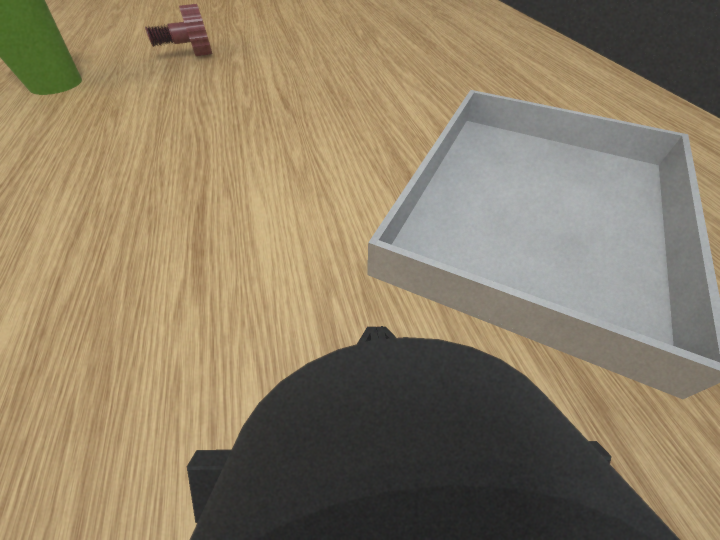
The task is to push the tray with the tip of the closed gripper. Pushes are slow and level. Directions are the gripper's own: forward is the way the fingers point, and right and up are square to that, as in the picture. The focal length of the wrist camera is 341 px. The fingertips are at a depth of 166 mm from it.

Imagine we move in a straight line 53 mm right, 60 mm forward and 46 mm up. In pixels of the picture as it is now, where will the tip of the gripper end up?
(454, 224)

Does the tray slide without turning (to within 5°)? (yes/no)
no
